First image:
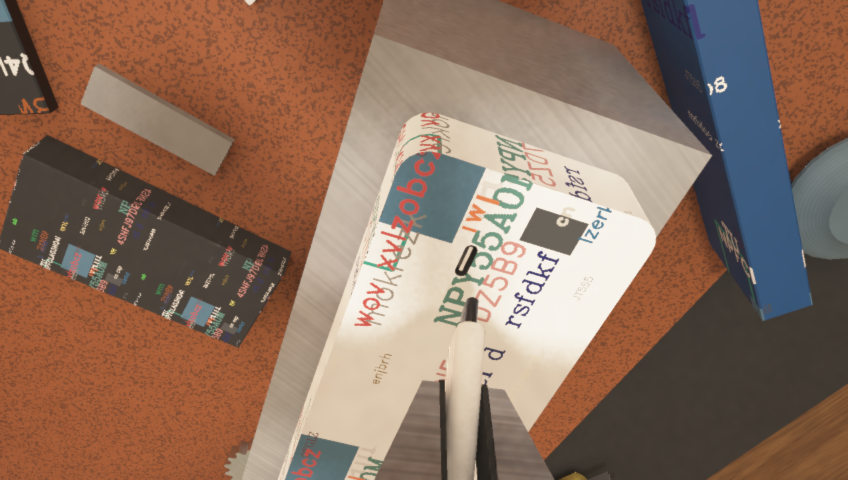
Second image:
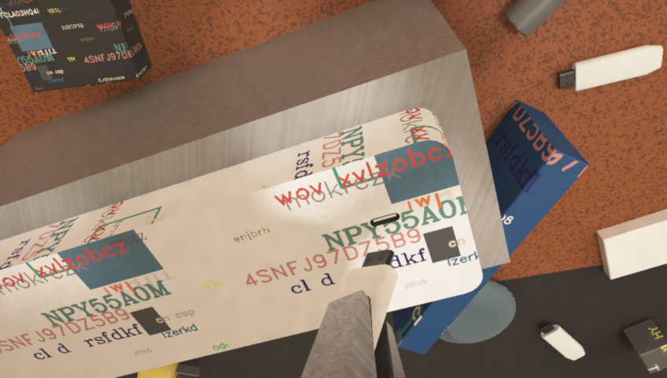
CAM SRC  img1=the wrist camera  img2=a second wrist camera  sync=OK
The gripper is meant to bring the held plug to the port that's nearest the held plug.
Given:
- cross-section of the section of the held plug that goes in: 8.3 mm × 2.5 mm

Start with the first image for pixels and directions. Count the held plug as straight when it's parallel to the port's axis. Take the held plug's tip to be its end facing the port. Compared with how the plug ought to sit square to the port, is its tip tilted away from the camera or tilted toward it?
Toward it

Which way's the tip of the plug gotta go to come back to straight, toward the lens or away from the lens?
Away

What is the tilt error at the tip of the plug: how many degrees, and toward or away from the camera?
18.3° toward the camera

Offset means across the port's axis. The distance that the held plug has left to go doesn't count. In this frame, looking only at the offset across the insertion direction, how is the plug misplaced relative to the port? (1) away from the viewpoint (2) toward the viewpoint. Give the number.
1

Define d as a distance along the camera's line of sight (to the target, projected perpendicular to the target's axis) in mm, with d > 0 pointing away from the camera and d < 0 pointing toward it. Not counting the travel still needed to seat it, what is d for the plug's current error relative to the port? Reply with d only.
2.8

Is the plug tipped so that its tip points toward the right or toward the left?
Its tip points toward the right.

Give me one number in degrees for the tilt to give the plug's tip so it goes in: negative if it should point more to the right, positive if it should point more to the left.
+8.9°

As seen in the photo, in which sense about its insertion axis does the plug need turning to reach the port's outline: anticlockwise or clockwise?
clockwise
